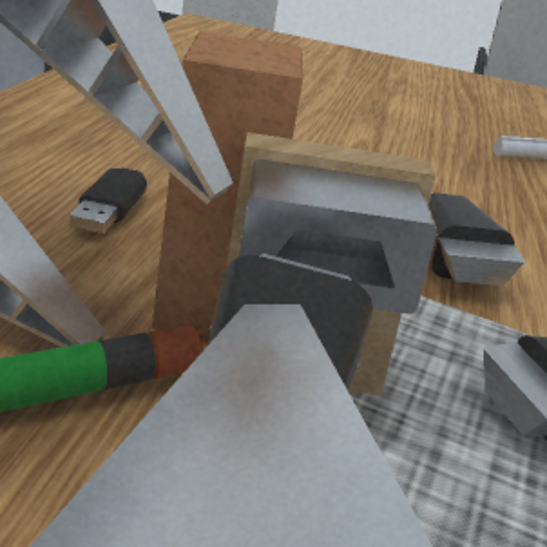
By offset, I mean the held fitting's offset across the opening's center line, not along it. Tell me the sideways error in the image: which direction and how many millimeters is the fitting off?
Left, 7.0 mm
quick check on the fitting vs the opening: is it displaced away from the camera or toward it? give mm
toward the camera, 1.3 mm
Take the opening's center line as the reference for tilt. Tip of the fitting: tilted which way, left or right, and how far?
8° to the right
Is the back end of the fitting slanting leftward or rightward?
It slants leftward.
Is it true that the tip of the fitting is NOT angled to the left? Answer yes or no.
yes
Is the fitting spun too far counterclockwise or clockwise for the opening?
Clockwise
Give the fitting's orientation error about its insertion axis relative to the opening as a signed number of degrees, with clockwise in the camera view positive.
3°
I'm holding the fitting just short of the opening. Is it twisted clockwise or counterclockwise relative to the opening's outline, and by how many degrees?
Clockwise, 3 degrees.
